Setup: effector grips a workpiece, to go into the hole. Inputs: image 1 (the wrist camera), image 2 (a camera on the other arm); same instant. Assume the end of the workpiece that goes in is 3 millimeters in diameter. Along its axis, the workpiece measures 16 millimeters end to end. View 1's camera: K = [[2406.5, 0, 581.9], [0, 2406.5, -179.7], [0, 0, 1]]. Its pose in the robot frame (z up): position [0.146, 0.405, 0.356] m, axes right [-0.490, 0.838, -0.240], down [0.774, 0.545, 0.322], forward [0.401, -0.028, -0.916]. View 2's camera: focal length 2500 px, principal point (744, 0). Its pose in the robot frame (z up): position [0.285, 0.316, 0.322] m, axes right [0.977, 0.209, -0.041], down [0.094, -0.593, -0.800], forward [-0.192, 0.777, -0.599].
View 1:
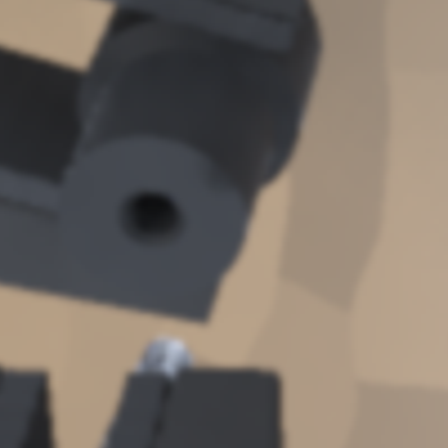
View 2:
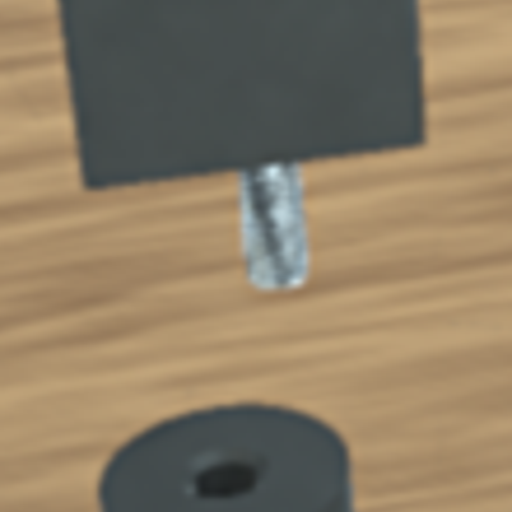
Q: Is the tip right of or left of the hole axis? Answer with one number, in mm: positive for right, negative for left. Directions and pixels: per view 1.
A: 3.7
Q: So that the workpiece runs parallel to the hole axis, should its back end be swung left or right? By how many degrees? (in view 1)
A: right, 5°
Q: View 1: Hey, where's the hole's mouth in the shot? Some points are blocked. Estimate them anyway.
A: (151, 218)
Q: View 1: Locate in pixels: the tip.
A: (168, 356)
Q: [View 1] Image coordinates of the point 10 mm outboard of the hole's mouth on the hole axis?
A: (117, 315)
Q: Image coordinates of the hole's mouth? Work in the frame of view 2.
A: (225, 472)
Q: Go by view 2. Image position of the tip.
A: (278, 273)
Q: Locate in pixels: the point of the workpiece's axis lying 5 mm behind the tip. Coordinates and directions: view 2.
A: (270, 186)
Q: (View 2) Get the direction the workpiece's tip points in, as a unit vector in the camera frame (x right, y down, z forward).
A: [-0.02, 0.87, 0.49]
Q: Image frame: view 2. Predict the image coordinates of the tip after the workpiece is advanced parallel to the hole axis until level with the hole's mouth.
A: (293, 430)
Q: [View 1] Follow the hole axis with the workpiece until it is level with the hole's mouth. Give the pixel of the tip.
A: (197, 267)
